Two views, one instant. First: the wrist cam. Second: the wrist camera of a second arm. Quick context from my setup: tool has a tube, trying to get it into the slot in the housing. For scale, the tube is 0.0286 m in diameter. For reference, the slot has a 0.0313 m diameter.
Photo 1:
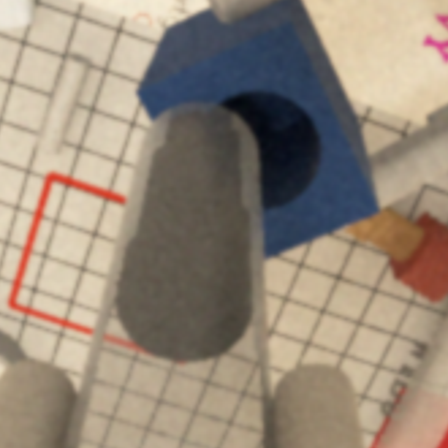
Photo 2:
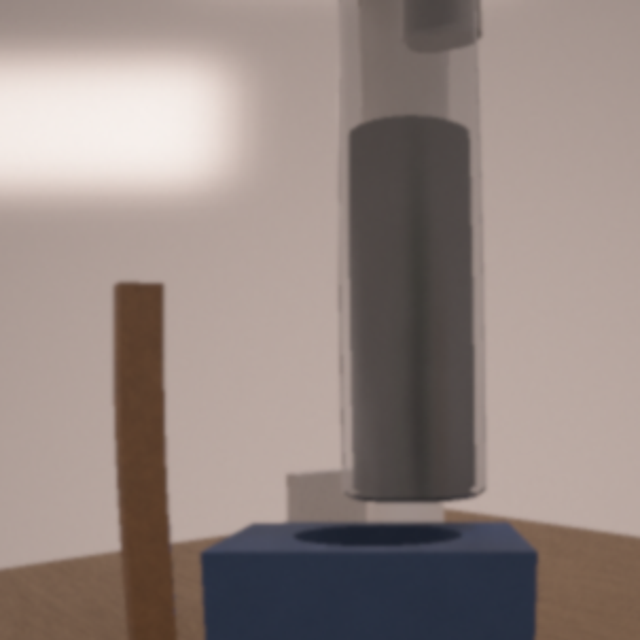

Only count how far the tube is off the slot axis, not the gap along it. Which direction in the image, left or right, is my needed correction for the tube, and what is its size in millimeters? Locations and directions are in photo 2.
Left, 7.1 mm
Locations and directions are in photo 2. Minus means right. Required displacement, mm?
7.1 mm
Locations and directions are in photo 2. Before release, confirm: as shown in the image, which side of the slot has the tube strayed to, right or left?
Right
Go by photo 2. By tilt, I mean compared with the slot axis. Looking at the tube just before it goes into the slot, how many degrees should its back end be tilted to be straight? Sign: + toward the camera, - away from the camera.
-2°
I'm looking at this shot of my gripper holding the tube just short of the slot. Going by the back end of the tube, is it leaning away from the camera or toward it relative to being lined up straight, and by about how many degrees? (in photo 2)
Toward the camera, 2°
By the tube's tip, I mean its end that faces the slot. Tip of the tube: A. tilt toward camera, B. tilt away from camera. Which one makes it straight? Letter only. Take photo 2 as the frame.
A
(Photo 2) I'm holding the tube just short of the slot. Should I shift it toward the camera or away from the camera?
I should shift it toward the camera.
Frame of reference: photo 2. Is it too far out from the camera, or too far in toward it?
Too far out from the camera, 12.2 mm.
